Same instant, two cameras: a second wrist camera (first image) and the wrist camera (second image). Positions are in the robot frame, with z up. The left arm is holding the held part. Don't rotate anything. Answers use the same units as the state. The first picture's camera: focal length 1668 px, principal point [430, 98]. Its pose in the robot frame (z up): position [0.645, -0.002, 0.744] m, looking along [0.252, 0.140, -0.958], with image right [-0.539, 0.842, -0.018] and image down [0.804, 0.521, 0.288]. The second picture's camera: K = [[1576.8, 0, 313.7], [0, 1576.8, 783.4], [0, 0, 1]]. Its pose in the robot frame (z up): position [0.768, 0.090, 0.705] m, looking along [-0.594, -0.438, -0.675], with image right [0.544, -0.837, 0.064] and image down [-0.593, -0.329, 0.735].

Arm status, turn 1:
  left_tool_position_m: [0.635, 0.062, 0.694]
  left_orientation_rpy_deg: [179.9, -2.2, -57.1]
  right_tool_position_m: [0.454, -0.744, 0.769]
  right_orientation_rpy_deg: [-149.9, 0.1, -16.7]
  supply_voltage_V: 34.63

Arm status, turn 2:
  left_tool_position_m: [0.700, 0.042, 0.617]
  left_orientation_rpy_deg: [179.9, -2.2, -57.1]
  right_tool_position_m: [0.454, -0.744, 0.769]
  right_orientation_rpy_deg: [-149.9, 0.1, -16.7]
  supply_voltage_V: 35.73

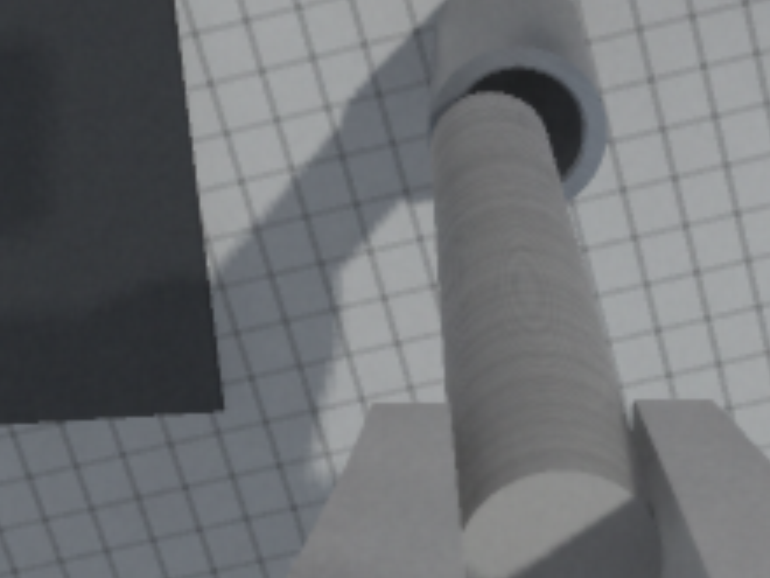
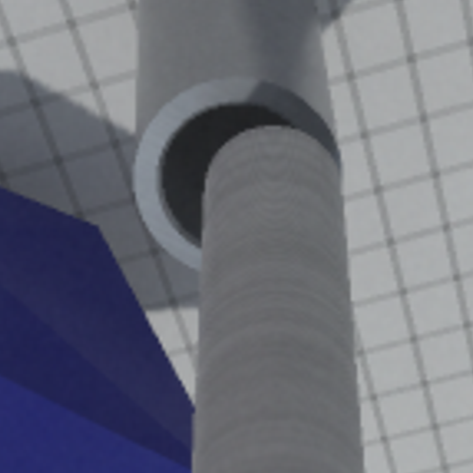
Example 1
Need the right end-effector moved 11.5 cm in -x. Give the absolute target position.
[0.339, -0.744, 0.769]
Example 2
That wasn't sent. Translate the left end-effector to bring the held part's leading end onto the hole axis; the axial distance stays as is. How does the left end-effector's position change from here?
[-0.003, 0.003, 0.000]
